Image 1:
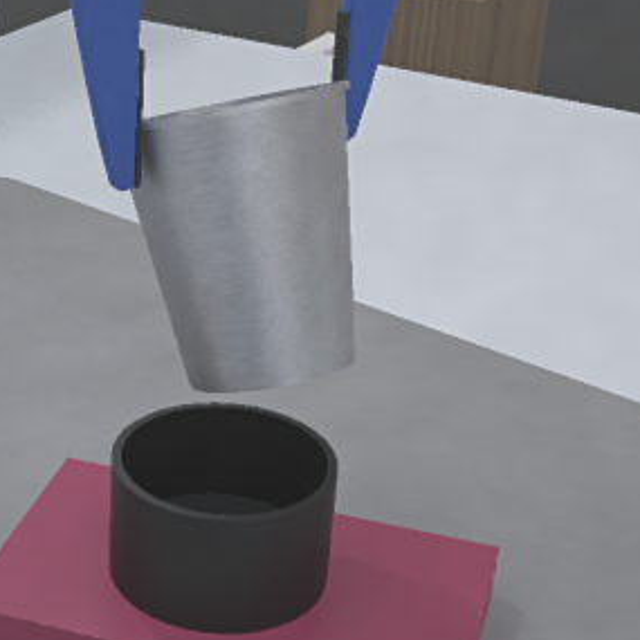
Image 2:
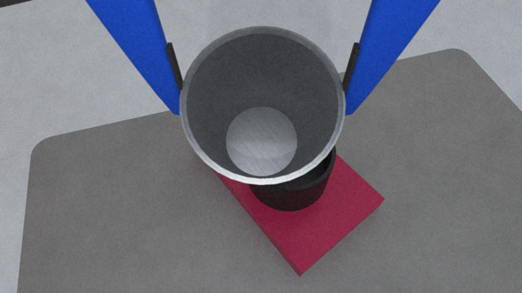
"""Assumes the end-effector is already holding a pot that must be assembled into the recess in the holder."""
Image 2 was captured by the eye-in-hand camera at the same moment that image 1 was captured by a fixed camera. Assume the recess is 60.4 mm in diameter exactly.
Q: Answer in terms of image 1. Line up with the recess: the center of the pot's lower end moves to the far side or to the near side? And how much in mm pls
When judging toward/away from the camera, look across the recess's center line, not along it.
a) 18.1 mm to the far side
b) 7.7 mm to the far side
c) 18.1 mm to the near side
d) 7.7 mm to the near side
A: c
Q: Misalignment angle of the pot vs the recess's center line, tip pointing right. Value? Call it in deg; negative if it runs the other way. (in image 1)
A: 13
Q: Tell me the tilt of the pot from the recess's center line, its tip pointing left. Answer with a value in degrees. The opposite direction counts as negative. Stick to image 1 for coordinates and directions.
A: -13
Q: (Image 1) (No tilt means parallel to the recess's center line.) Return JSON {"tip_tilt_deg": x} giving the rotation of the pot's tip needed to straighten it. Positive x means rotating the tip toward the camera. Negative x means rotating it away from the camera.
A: {"tip_tilt_deg": -17}
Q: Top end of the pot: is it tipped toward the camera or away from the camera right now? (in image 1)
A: away
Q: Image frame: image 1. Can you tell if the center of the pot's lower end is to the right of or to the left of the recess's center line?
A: right
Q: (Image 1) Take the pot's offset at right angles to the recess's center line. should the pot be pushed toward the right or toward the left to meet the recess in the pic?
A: toward the left
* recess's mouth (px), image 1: (223, 457)
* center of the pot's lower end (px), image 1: (272, 371)
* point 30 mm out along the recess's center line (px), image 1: (229, 367)
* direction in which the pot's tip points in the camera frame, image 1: [0.19, 0.97, 0.17]
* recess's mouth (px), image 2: (290, 148)
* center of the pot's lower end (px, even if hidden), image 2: (261, 141)
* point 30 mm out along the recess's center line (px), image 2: (293, 123)
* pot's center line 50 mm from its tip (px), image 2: (262, 120)
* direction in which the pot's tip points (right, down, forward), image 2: [-0.01, 0.19, 0.98]
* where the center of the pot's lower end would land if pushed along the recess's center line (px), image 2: (261, 156)
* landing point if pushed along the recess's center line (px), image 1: (267, 429)
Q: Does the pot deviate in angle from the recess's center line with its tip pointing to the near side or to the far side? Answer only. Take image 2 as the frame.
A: far side
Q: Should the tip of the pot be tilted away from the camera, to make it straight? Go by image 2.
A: No
